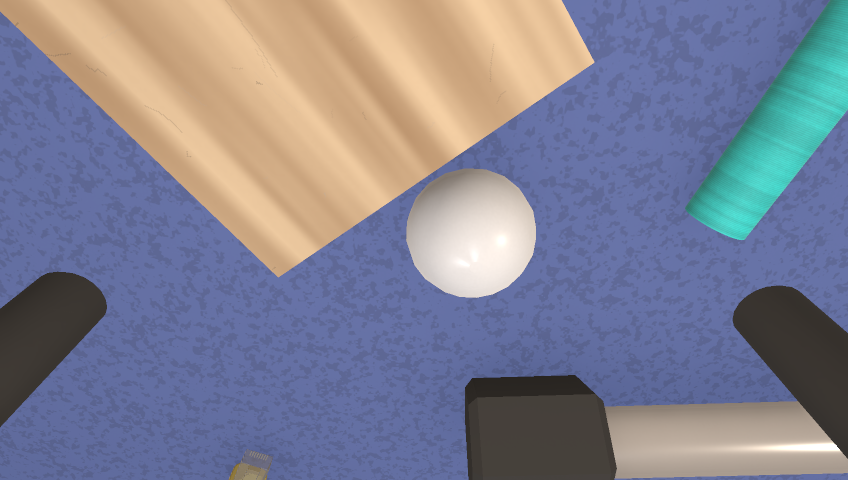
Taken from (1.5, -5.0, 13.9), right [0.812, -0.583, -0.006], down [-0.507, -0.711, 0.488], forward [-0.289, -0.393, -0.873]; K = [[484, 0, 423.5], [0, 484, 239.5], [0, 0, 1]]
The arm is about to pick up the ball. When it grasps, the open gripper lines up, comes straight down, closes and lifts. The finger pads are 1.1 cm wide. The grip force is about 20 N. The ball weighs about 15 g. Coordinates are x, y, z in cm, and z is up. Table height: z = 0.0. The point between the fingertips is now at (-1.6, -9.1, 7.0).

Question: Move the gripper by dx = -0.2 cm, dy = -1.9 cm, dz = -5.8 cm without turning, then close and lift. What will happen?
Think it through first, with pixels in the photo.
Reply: Open fingertips: (269, 227) and (641, 234)
Their height above the table: 1.2 cm
Way in: clear.
The fingers overlap it by 2.4 cm from their tips.
Width at the pads: 3.5 cm
Once gripped, the pads press on it about 10° from head-on.
Weight: about 15 g
Center of mass: (470, 232), 0.3 cm horizontally from the middle of where it's gripped
The pads can hold that.
Answer: It's held firmly, and lifts cleanly.
